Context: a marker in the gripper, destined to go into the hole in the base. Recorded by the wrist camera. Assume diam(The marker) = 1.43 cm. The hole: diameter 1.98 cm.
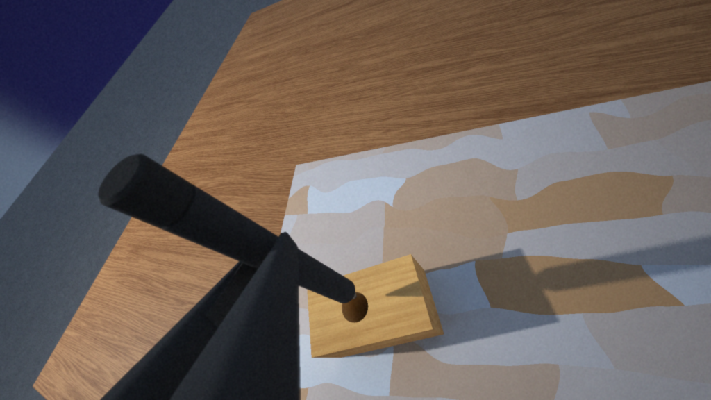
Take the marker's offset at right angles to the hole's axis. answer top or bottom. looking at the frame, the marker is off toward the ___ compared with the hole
top
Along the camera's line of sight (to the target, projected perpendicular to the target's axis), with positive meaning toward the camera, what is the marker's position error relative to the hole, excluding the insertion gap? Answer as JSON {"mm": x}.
{"mm": 3.6}
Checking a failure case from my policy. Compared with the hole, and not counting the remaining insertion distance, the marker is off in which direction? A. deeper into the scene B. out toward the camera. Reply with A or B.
B
